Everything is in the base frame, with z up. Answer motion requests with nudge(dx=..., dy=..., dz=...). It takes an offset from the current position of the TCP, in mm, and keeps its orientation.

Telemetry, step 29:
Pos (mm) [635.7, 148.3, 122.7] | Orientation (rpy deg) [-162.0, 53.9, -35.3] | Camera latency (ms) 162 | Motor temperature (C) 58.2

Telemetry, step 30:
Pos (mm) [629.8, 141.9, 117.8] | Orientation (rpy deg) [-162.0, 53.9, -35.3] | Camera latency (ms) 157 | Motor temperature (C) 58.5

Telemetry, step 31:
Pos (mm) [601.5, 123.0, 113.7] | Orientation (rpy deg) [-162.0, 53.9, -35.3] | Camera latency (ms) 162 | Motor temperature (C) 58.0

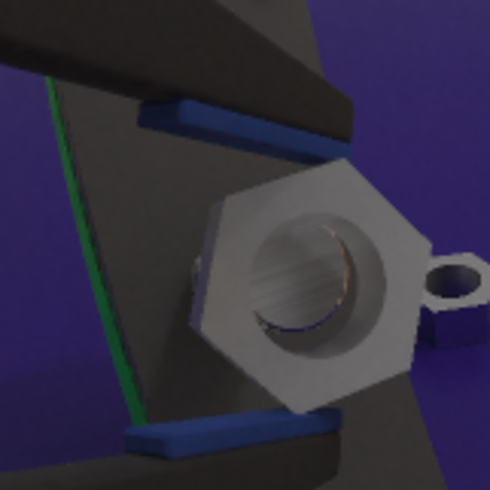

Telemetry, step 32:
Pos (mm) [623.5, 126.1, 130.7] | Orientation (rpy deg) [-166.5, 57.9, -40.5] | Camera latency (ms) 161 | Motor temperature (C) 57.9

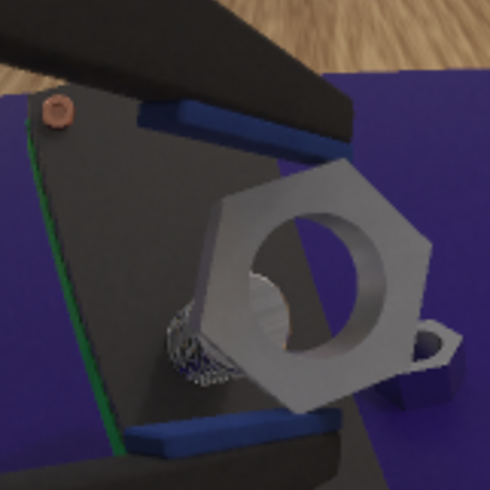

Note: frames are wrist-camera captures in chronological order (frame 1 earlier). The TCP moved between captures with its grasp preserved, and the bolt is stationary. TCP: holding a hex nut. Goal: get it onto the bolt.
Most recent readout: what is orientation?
[-166.5, 57.9, -40.5]
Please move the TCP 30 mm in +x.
nudge(dx=30.0, dy=0.0, dz=0.0)
